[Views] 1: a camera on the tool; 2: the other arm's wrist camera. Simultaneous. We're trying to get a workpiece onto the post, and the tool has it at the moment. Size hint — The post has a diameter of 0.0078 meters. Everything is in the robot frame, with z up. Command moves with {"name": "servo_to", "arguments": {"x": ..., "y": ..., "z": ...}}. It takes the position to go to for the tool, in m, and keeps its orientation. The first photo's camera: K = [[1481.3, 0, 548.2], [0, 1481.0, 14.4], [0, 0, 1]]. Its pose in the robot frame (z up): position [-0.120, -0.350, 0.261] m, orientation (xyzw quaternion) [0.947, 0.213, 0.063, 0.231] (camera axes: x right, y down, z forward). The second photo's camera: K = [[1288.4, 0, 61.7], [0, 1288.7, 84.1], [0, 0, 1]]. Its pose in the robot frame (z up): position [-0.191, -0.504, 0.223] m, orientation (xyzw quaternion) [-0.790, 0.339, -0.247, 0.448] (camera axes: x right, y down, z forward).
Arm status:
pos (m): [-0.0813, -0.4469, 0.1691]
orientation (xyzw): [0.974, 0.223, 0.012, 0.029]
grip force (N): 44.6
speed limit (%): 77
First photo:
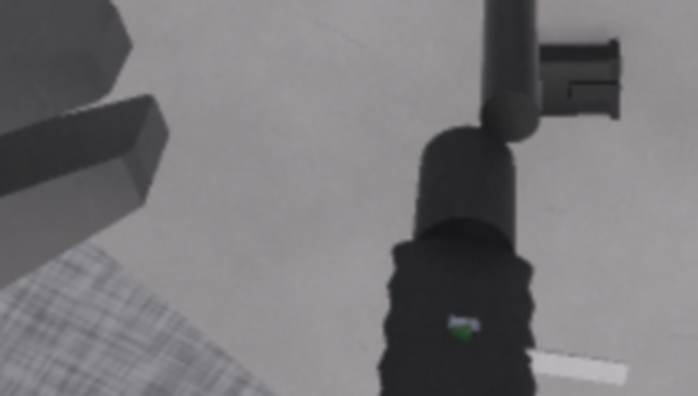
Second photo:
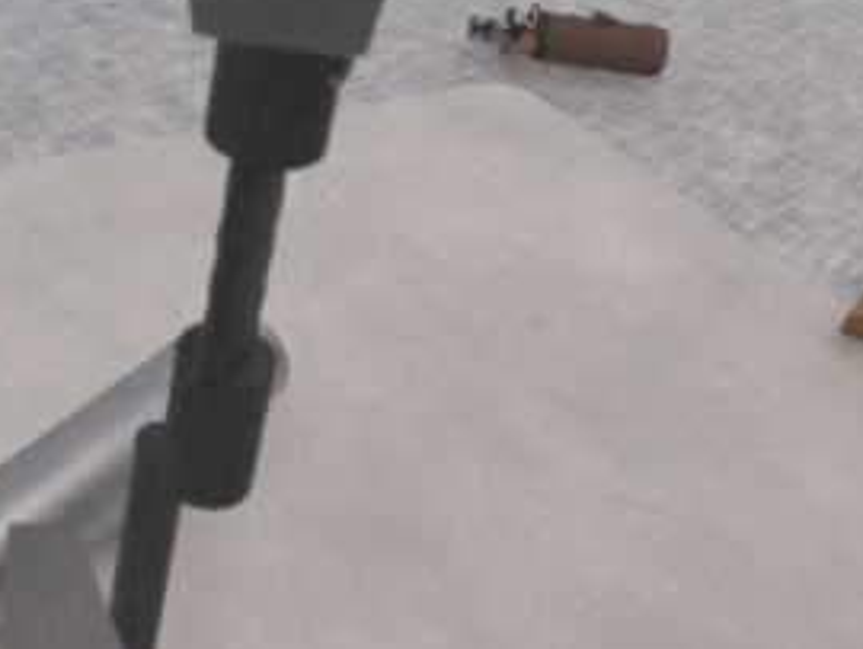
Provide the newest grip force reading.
44.6 N

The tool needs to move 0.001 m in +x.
{"name": "servo_to", "arguments": {"x": -0.0803, "y": -0.4469, "z": 0.1691}}
